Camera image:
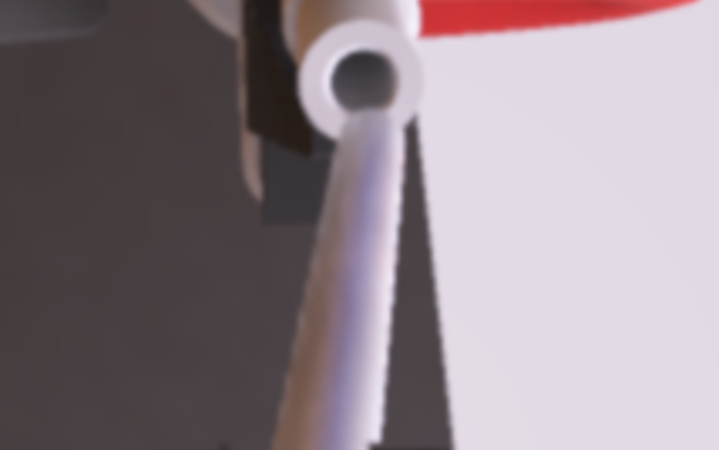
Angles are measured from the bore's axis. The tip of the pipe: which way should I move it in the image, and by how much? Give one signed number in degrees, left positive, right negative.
5°
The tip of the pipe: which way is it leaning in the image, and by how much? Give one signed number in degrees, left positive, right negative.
-5°
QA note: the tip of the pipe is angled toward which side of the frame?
Right
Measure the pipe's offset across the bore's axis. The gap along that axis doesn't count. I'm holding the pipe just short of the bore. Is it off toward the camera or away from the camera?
It's off away from the camera.
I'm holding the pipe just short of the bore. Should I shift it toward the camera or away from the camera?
I should shift it toward the camera.
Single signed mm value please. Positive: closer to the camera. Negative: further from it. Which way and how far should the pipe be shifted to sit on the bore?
4
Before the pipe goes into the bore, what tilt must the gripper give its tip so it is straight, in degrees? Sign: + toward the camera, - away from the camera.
+3°
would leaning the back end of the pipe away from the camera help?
yes
